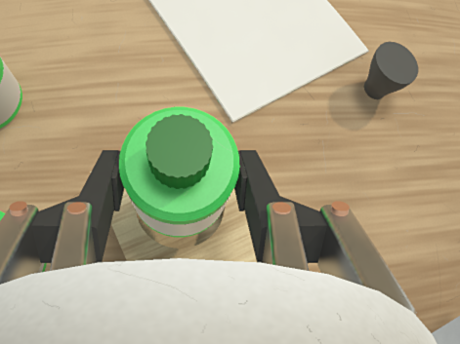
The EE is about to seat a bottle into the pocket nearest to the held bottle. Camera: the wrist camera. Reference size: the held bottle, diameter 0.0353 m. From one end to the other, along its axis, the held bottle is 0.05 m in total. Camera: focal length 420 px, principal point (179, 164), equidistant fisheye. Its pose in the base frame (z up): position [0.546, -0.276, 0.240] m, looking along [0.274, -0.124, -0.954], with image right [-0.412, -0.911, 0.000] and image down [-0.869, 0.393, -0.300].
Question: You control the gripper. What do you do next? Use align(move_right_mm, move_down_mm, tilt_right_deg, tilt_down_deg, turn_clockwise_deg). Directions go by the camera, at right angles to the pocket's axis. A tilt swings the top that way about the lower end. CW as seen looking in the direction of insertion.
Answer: align(0.3, 0.0, 0, 0, 0)
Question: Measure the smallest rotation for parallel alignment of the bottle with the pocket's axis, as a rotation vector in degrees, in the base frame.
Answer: [0, 0, 0]
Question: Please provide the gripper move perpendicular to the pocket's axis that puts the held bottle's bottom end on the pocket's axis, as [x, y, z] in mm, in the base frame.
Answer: [-0.1, -0.3, 0.0]
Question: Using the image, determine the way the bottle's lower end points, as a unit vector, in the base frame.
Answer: [0.00, 0.00, -1.00]
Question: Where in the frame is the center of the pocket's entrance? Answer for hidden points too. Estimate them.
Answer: (179, 203)
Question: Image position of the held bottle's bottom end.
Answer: (179, 191)
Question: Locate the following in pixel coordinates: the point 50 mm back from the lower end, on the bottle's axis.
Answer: (179, 145)
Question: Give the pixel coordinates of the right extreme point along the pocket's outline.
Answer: (224, 203)
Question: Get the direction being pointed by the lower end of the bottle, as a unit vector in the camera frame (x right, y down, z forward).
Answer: [0.00, 0.30, 0.95]
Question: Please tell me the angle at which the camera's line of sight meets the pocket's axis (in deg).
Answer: 12 degrees
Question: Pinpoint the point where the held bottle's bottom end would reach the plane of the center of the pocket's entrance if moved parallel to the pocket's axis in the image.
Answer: (179, 203)
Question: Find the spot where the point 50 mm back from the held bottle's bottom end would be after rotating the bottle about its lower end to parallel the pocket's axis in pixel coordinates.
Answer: (179, 145)
